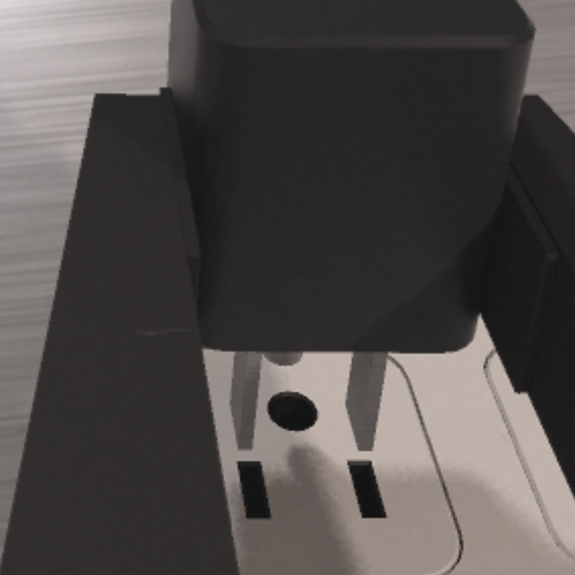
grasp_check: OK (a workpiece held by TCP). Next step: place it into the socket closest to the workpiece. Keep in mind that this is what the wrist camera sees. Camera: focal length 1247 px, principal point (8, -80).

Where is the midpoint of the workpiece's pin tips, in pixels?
(290, 392)
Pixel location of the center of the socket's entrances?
(301, 451)
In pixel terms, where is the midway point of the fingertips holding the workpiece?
(305, 150)
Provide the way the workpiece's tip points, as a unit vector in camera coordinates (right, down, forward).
[0.01, 0.90, 0.43]
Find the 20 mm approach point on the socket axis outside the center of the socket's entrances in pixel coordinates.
(313, 324)
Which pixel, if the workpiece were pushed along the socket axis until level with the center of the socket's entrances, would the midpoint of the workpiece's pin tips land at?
(284, 461)
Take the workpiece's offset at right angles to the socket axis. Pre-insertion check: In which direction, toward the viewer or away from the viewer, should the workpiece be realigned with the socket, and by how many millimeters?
Away from the viewer, 2.0 mm
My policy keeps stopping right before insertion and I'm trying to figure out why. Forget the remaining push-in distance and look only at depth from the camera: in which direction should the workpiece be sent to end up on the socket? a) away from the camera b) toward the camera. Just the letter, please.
a
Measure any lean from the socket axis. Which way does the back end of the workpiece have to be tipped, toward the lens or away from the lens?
Toward the lens
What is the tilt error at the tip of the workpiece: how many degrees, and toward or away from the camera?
2° toward the camera
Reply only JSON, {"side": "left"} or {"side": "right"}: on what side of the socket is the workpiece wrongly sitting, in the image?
{"side": "left"}
